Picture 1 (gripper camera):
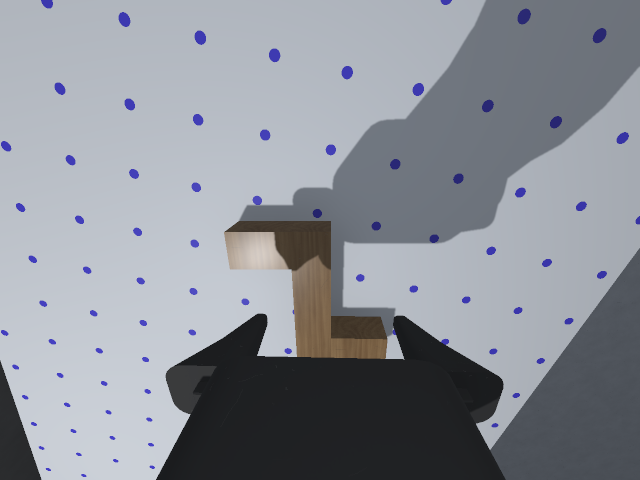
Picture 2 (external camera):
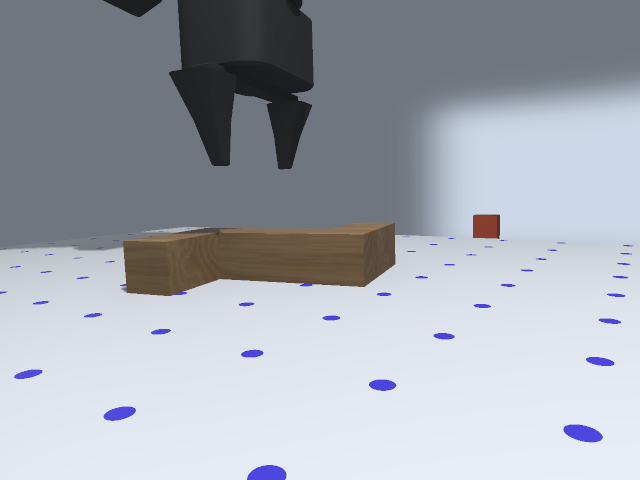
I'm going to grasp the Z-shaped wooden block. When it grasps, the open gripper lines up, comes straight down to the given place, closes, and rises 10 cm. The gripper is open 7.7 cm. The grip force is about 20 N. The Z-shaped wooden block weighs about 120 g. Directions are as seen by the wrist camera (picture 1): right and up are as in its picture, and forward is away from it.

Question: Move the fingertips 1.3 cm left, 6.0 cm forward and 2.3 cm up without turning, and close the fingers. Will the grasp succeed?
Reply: Yes

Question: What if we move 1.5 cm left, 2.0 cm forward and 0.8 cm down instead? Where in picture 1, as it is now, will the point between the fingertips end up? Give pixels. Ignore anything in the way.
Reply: (307, 321)

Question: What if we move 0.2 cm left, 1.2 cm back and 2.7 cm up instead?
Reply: (327, 279)

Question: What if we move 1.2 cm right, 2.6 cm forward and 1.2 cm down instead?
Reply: (344, 325)

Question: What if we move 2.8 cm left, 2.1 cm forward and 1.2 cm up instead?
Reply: (288, 292)

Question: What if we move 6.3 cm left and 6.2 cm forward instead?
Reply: (254, 296)

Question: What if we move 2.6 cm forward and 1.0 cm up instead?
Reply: (328, 294)

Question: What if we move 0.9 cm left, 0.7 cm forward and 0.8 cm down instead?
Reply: (315, 329)

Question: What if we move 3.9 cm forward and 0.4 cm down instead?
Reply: (327, 308)
